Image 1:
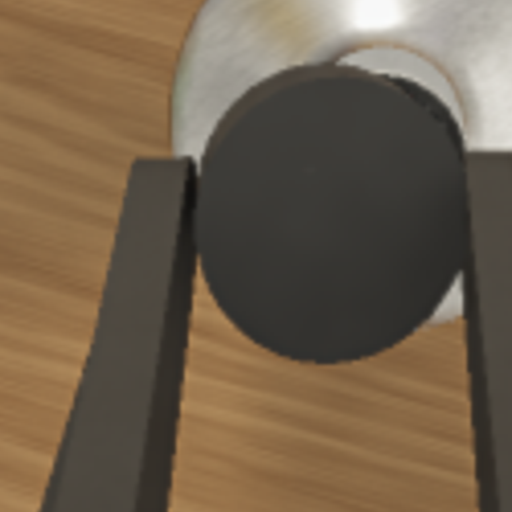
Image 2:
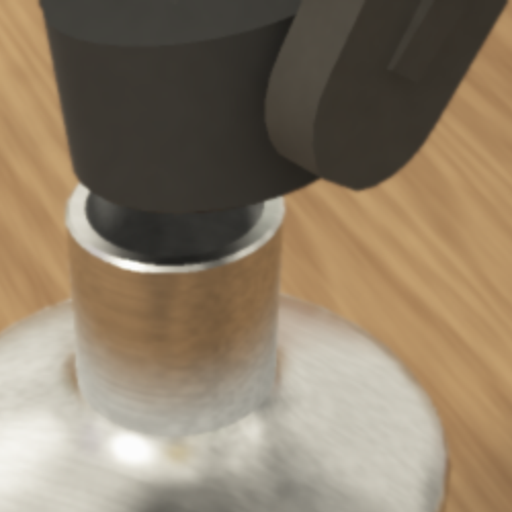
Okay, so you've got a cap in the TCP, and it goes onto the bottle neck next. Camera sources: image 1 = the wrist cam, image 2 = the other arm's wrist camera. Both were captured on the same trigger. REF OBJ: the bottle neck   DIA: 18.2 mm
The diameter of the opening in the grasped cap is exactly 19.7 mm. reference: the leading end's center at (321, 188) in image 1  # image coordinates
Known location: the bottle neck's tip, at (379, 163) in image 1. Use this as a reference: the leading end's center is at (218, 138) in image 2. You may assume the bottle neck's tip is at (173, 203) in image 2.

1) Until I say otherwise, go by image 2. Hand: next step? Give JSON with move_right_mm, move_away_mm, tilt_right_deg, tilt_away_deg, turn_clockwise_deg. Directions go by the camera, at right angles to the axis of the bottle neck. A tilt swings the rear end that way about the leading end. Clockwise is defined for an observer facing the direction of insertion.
{"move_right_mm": -3.6, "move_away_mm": 3.8, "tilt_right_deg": 7, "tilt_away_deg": -5, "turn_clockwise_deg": 0}
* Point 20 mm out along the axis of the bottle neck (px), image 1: (375, 215)
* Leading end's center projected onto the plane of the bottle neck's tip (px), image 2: (217, 229)
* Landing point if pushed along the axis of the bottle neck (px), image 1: (326, 168)
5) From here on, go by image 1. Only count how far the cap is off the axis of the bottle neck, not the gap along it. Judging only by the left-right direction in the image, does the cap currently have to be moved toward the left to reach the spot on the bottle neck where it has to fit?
No
